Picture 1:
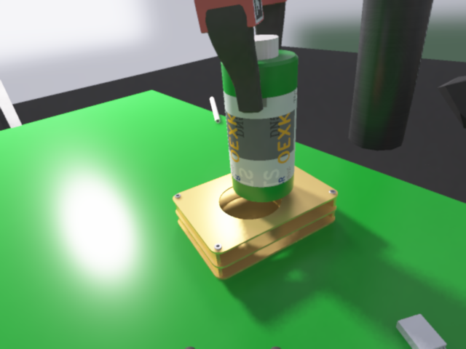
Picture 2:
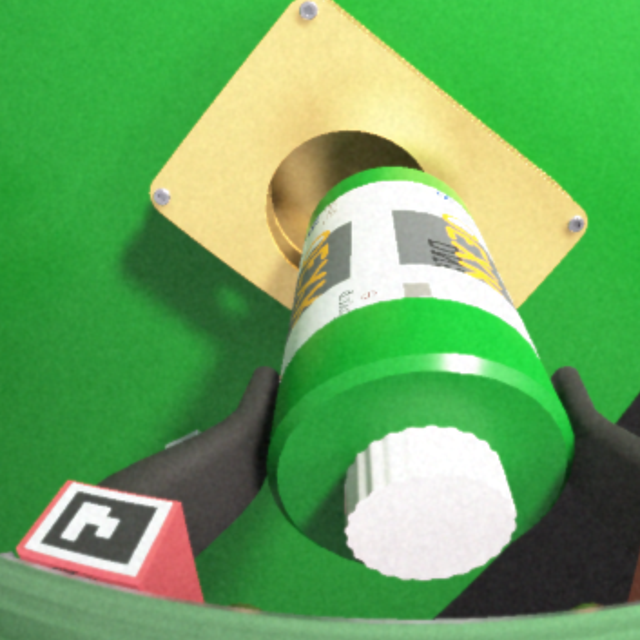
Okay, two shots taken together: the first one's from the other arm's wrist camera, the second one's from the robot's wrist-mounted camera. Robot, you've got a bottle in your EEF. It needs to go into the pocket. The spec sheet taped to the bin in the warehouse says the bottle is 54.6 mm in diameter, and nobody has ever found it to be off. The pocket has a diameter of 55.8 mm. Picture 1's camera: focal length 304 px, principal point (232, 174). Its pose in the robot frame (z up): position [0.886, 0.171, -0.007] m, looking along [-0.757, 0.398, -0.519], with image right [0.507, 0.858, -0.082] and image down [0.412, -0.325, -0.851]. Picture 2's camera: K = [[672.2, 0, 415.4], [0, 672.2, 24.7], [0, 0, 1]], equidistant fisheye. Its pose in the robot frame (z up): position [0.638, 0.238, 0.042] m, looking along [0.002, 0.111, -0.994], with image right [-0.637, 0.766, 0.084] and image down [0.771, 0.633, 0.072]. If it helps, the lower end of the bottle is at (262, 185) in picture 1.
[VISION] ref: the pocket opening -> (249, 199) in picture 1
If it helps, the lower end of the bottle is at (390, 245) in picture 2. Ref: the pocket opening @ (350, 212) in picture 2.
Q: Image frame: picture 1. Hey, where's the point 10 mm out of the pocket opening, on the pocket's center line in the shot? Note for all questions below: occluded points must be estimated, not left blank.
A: (249, 189)

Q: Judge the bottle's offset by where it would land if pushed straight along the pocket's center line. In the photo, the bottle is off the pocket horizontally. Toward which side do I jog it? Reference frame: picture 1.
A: The left side

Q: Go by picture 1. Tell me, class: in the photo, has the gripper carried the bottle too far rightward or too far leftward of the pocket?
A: It has carried it too far rightward.

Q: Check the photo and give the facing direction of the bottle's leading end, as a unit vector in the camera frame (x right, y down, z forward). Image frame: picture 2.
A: [-0.09, -0.08, 0.99]

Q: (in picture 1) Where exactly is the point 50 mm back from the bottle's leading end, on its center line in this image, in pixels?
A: (261, 134)

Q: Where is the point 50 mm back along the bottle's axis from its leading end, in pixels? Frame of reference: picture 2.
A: (401, 322)

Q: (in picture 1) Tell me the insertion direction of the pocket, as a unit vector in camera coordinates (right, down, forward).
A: [0.08, 0.85, 0.52]

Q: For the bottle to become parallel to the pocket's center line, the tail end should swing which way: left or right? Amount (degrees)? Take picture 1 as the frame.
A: left, 0.4 deg

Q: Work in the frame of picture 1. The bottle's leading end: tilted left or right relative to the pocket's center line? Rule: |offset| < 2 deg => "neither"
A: neither

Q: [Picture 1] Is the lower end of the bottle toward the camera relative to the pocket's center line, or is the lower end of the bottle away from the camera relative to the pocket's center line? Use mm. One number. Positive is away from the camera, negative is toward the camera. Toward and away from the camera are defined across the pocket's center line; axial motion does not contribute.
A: 9.6

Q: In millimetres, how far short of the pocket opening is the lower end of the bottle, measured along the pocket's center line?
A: 7.7 mm

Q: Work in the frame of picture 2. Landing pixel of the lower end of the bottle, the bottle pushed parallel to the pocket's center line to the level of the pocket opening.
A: (389, 236)

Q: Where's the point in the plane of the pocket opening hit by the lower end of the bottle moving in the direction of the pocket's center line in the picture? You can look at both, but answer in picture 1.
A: (263, 192)

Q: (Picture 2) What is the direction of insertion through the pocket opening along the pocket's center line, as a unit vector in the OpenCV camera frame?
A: [-0.08, -0.07, 0.99]

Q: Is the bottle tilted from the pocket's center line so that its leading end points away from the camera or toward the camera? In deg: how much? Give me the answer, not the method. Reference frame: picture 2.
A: toward, 0.4 deg
